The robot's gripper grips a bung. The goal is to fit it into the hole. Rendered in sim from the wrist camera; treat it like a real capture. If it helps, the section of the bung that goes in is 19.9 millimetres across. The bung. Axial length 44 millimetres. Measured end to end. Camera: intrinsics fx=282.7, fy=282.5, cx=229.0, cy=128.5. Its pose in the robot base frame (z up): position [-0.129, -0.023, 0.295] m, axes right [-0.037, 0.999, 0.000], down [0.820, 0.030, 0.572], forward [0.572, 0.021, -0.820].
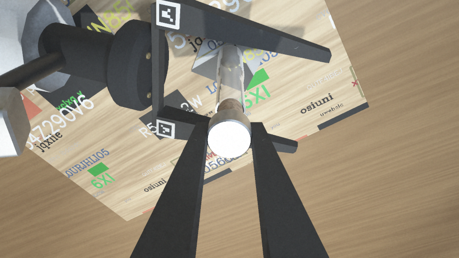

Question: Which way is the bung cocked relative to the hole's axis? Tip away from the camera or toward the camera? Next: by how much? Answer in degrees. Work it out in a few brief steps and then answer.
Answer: If it were straight, the bung would be seen about 31° from end-on
It's seen about 26° from end-on
Its rear end leans 31 - 26 = 5° toward the camera, so its tip points away from the camera
Final answer: 5° away

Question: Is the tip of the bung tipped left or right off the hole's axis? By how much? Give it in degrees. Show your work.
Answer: Tip at [230, 109]
30 mm back along its center line: [229, 129]
If it were straight, that would be at [230, 132]
The difference has a component of 1.1 px left
At about 1.54 px/mm, that's 1.1 / 1.54 = 0.7 mm
Its rear end leans asin(0.7 / 30) = 1° that way, so its tip points right
Final answer: 1° right

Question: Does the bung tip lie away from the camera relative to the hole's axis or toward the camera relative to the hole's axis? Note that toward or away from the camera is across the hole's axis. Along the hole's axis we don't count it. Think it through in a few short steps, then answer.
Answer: Tip at [230, 109], hole at [230, 110]
Gap along the axis ≈ 1.0 mm
Pushed straight in, it lands at [230, 108]
Its miss has a component of 2.4 px toward the camera
Scale that way ≈ 1.16 px/mm
Offset = 2.4 / 1.16 = 2.1 mm
Final answer: toward

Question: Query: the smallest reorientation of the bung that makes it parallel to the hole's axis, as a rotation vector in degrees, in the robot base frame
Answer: [-2, 5, 0]

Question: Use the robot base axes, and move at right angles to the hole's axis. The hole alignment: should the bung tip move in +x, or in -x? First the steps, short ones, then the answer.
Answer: Move right ≈ -0.1 mm, along [-0.04, 1.00, 0.00]
Move away from the camera ≈ 2.1 mm, along [1.00, 0.04, 0.00]
x: -0.1 × -0.04 + 2.1 × 1.0 = 2.1 mm
Final answer: +x

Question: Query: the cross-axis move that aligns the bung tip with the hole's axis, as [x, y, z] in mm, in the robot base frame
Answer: [2.1, 0.0, 0.0]

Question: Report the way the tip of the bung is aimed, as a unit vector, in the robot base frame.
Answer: [0.09, 0.03, -1.00]
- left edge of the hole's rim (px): [217, 111]
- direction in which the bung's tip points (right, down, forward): [0.02, -0.49, 0.87]
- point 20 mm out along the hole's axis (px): [230, 126]
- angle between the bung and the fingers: 2°
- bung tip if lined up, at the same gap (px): [230, 111]
